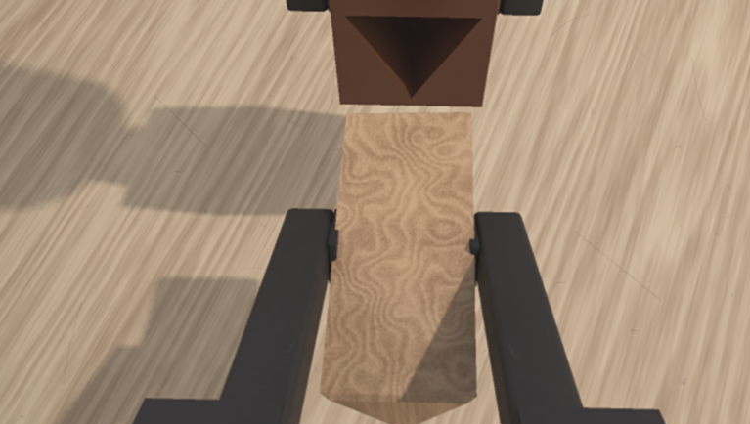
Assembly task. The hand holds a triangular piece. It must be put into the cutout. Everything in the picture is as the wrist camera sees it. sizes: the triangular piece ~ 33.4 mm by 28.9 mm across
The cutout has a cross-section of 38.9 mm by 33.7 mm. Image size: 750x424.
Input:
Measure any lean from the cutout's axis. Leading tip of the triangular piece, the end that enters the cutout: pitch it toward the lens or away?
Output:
Away
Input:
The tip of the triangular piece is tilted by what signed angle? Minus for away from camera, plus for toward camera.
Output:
+2°
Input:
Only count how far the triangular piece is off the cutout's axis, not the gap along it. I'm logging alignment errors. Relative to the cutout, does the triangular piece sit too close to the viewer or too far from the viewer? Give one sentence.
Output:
It sits too far from the viewer.
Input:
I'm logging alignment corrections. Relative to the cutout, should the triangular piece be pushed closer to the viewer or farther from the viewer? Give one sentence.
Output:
It should be pushed closer to the viewer.
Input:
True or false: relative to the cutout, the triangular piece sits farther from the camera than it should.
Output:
True
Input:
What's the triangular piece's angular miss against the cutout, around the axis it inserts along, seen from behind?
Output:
4 degrees counterclockwise
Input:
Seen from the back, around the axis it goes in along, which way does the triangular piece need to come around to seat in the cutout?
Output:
Clockwise
